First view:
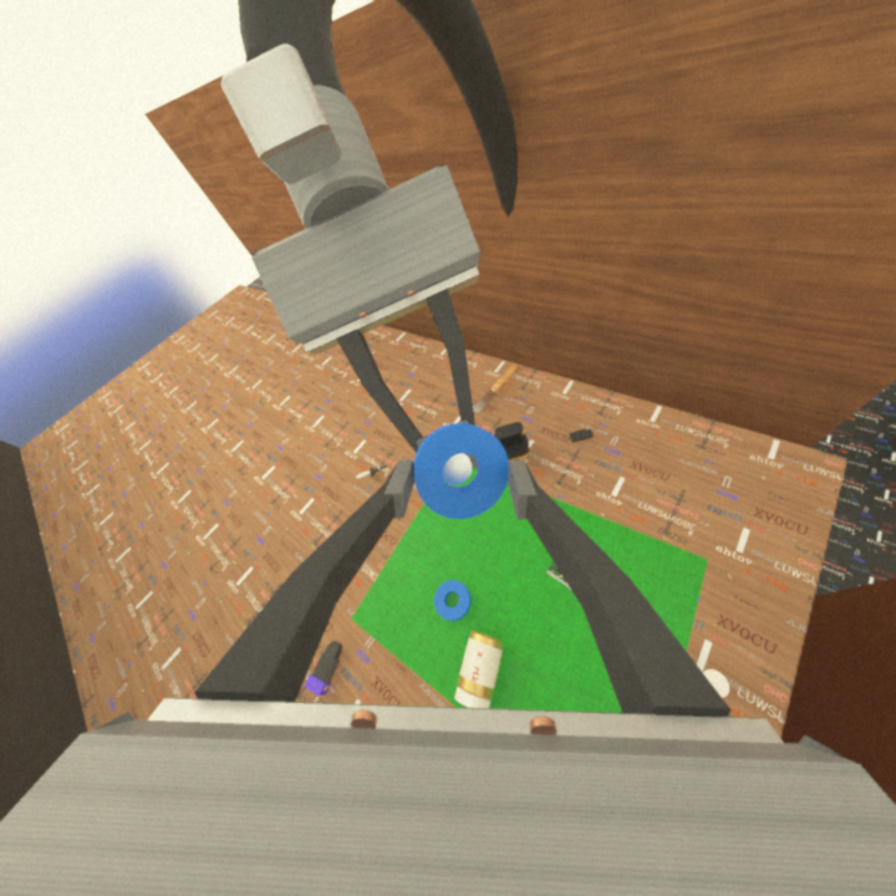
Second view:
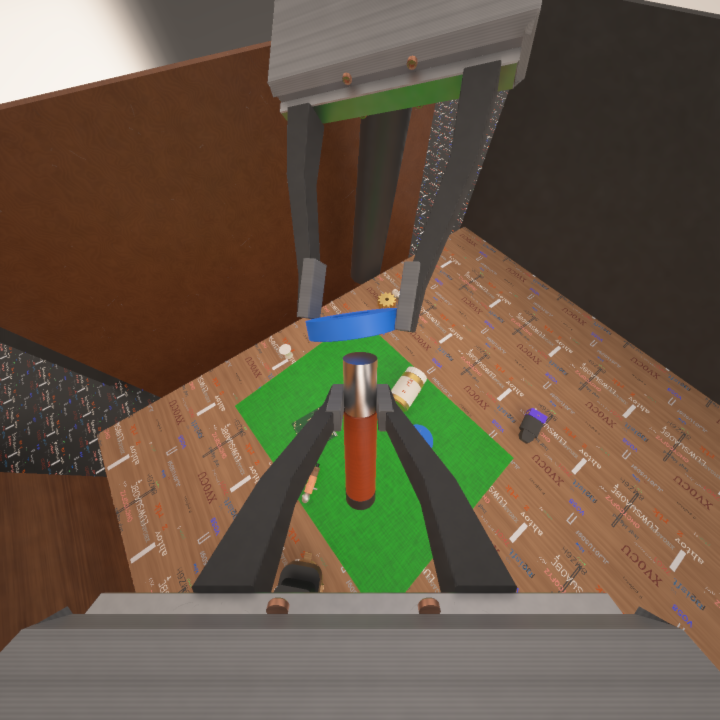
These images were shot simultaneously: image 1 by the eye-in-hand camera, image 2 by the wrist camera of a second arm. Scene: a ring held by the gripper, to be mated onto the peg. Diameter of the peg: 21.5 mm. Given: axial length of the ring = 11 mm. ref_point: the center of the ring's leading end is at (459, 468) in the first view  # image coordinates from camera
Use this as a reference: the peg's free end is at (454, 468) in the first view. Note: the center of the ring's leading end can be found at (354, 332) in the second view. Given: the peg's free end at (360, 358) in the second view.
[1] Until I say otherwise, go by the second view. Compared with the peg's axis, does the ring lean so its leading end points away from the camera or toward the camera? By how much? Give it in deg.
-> 9° toward

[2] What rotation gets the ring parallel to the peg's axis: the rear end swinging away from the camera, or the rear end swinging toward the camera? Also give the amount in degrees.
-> 9° toward

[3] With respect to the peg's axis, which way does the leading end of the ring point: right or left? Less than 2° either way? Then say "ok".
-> right

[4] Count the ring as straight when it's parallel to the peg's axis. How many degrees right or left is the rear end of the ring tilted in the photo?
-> 8° left.

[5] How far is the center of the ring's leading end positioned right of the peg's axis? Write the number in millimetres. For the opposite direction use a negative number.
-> -3.5

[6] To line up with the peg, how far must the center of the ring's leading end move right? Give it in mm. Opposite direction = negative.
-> 3.5
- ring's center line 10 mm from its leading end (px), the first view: (462, 472)
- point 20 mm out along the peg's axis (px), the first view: (454, 473)
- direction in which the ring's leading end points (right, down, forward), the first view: [-0.17, -0.18, 0.97]
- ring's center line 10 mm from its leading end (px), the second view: (351, 315)
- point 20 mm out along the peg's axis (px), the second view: (359, 326)
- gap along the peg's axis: 16.6 mm
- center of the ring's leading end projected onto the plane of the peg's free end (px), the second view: (354, 358)
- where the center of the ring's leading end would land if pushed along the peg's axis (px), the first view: (459, 464)
